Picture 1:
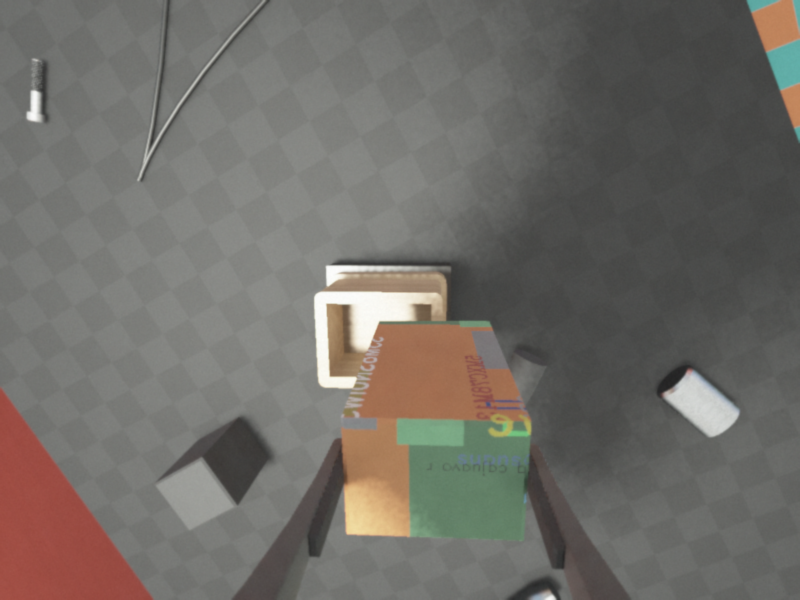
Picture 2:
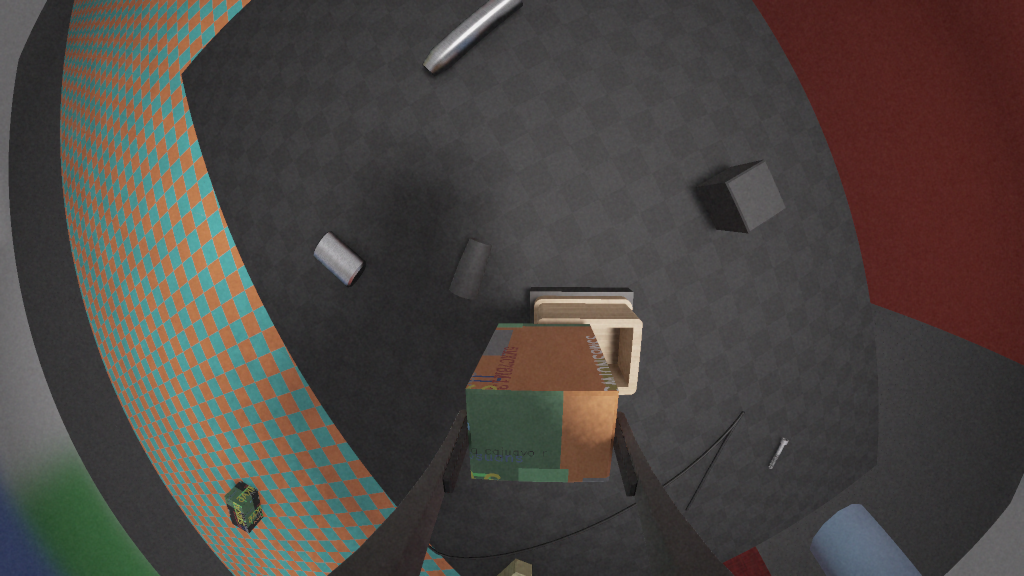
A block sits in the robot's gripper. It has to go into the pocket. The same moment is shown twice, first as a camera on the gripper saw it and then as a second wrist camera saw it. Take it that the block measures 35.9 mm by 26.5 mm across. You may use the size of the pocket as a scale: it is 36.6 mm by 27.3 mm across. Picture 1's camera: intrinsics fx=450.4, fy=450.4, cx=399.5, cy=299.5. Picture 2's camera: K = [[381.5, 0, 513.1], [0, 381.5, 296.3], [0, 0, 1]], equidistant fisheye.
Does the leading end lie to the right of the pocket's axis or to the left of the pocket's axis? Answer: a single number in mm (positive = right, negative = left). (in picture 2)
-18.2

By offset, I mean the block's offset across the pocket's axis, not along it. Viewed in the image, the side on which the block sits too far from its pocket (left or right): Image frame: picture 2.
Left

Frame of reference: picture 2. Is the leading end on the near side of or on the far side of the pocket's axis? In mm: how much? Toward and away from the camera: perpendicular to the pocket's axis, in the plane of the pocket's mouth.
near side, 7.0 mm

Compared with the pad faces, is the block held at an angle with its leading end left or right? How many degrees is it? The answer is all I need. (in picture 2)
0°

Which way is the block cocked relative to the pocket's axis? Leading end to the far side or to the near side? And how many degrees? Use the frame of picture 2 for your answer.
far side, 2°

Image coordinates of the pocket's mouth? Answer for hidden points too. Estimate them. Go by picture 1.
[378, 341]

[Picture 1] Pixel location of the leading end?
[433, 358]

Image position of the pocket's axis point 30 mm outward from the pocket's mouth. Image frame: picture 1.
[365, 372]

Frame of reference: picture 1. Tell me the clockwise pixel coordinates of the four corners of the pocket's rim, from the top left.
[325, 303], [431, 303], [431, 379], [329, 377]

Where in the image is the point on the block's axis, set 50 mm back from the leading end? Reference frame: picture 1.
[434, 438]

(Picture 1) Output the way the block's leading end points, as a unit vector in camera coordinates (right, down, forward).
[0.07, -0.25, 0.97]

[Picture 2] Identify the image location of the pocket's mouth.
[589, 358]

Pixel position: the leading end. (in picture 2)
[543, 355]

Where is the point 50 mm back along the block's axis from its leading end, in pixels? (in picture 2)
[542, 412]

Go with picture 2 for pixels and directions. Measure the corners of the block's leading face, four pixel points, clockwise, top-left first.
[501, 324], [587, 325], [584, 383], [502, 382]

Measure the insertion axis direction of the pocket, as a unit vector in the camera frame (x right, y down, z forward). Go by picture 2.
[0.08, -0.21, 0.97]

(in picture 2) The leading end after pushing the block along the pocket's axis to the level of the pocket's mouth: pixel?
[543, 350]

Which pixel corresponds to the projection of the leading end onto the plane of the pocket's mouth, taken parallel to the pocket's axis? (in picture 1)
[433, 352]

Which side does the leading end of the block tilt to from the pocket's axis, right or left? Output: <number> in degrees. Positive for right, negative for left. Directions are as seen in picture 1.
-1

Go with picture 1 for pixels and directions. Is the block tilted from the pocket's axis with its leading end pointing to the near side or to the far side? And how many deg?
near side, 2°

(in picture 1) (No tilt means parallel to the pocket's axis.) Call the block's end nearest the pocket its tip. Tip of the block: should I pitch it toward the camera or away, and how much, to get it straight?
Away, 2°
